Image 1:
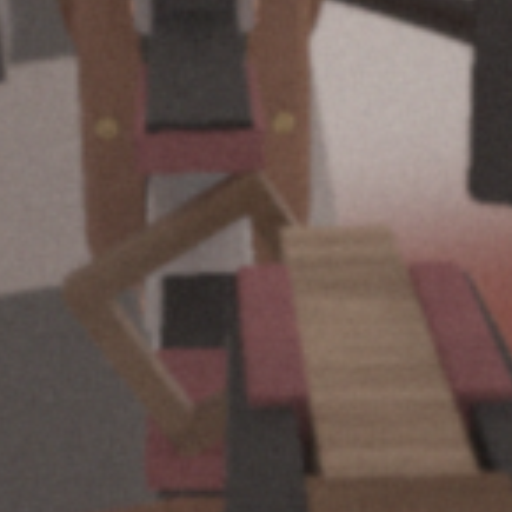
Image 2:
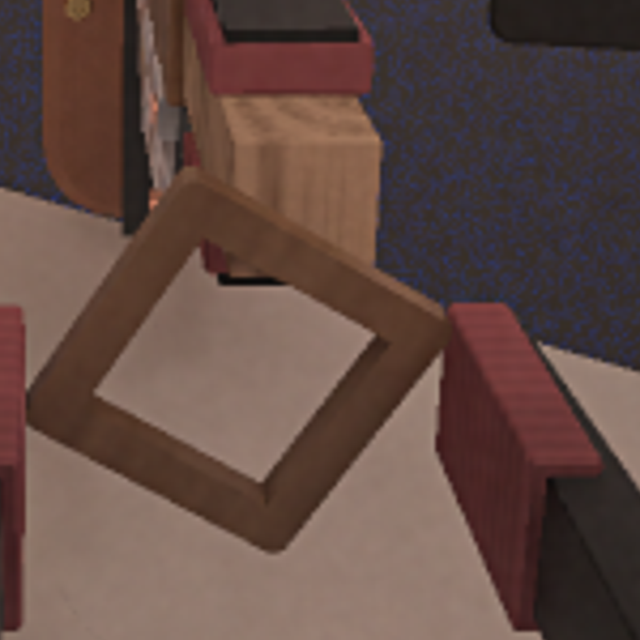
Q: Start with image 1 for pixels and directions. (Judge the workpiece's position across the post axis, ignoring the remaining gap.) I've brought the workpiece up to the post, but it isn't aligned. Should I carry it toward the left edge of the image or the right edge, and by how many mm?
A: The right edge, 16.2 mm
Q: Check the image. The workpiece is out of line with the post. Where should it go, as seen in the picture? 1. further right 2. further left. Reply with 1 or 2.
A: 1
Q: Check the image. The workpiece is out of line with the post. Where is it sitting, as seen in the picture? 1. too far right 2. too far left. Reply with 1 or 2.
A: 2
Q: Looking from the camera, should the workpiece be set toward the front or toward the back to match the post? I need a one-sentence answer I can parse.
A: It should be set toward the front.
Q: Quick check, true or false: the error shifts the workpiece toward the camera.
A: False
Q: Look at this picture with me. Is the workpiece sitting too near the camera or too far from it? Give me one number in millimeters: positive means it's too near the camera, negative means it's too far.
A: -4.9 mm
